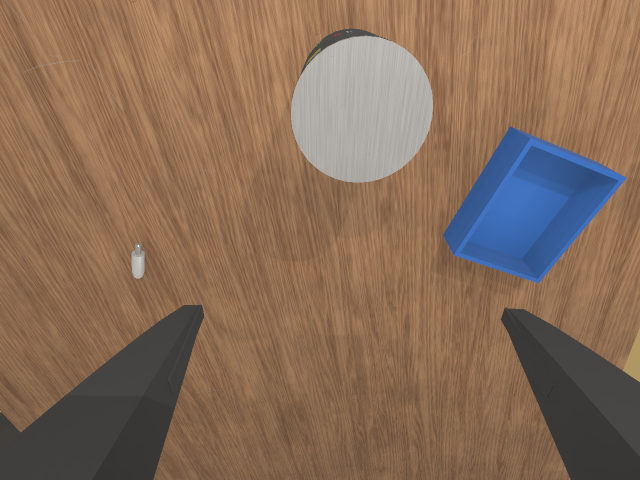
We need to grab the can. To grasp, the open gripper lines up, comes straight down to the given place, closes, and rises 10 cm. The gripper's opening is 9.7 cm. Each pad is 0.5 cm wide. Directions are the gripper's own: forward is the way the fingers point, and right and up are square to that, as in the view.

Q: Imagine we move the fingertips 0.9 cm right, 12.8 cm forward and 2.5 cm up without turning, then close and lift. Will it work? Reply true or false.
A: true

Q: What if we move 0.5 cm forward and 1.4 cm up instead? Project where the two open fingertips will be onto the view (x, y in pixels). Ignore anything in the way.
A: [201, 265] and [506, 268]

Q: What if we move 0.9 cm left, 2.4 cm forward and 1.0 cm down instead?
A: [200, 287] and [446, 290]

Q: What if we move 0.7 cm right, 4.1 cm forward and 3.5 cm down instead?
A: [253, 307] and [462, 310]

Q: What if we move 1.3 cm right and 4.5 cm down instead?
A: [256, 399] and [507, 402]
